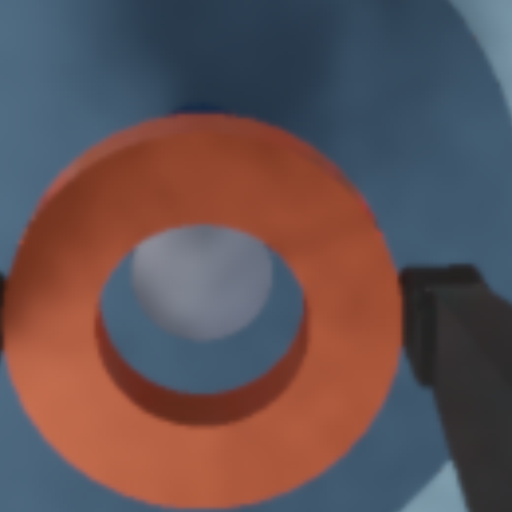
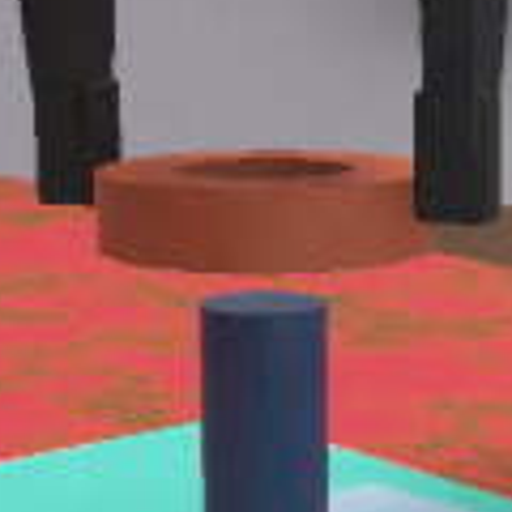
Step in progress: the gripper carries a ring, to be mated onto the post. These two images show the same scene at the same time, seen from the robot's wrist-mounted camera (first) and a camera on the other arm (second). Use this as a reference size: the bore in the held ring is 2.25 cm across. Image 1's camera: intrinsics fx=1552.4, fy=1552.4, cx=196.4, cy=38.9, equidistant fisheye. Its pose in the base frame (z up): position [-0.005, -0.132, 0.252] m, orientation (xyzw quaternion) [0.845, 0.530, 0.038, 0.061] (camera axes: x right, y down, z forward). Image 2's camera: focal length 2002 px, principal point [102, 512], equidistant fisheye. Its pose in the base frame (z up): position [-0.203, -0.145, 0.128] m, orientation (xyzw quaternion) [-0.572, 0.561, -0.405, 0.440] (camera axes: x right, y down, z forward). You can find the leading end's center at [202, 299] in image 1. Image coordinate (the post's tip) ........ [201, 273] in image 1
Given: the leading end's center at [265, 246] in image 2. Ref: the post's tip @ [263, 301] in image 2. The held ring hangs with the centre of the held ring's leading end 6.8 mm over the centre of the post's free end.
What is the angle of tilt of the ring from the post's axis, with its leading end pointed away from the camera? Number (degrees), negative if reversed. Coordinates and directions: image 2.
0
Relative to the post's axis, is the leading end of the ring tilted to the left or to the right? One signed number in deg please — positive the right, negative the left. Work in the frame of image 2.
0
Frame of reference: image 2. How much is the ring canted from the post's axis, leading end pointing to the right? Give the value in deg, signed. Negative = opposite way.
0
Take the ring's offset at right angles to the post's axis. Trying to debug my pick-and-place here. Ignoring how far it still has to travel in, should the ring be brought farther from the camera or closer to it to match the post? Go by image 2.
Closer
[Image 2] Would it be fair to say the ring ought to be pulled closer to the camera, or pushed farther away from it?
pulled
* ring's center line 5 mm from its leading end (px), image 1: [202, 313]
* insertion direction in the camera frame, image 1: [0.00, -0.14, 0.99]
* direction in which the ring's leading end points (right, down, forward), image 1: [0.00, -0.15, 0.99]
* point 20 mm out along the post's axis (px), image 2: [261, 141]
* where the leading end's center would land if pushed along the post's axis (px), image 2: [265, 300]
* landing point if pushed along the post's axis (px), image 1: [202, 281]
